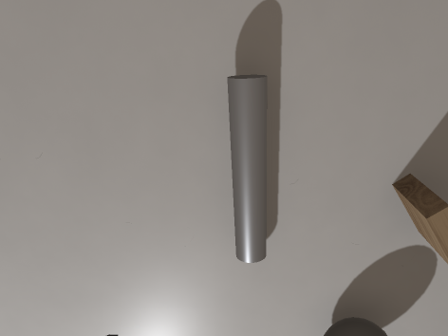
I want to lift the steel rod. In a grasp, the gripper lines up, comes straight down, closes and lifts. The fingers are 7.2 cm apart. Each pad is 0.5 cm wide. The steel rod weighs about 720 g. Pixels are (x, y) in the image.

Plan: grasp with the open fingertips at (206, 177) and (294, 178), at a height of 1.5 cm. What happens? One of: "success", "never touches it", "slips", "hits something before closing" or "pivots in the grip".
success
